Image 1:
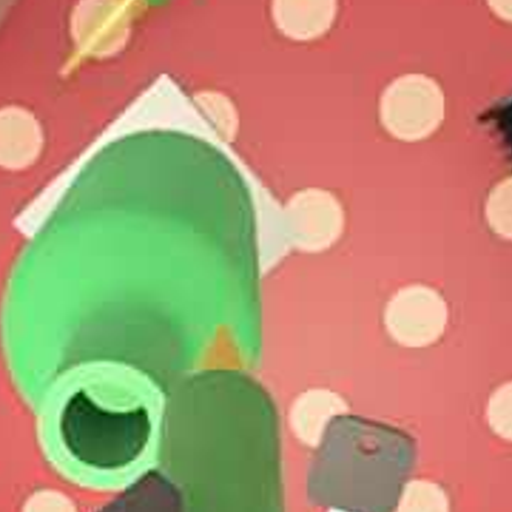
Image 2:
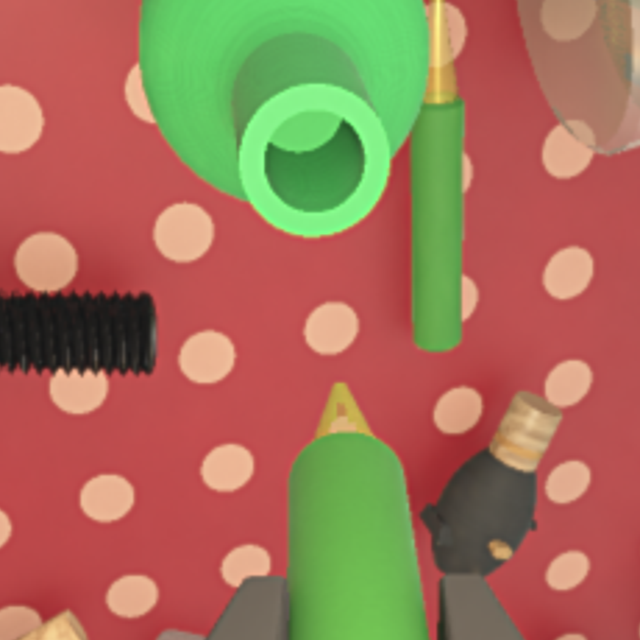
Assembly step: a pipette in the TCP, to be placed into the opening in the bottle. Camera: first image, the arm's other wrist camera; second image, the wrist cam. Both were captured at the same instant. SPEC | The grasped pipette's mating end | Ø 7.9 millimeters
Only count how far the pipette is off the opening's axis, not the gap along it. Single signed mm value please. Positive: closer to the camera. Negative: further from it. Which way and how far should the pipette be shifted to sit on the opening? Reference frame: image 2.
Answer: 18.9
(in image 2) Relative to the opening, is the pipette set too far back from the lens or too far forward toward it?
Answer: Too far back from the lens, 18.9 mm.
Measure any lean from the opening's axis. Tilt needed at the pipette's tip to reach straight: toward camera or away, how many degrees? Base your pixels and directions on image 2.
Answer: Toward, 5°
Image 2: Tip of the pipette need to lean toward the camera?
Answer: Yes
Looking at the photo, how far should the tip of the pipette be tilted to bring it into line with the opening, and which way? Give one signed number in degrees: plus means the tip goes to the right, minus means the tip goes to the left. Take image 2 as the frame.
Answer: -3°
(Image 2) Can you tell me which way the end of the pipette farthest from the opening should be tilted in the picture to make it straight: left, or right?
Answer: Right
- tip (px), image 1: [222, 332]
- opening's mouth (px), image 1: [105, 426]
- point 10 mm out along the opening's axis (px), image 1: [96, 458]
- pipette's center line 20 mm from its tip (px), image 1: [220, 419]
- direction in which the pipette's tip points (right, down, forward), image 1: [0.05, -0.51, 0.86]
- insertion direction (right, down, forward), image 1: [0.05, -0.41, 0.91]
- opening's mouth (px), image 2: [314, 162]
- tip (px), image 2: [339, 389]
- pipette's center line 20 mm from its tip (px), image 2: [346, 479]
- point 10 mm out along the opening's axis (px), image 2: [324, 196]
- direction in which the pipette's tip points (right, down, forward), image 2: [-0.03, -0.52, 0.85]
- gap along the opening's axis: 11.6 mm
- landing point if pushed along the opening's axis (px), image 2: [328, 340]
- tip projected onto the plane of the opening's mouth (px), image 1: [224, 303]
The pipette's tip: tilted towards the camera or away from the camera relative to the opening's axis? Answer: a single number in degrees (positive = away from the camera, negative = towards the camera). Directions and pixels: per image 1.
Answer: -6
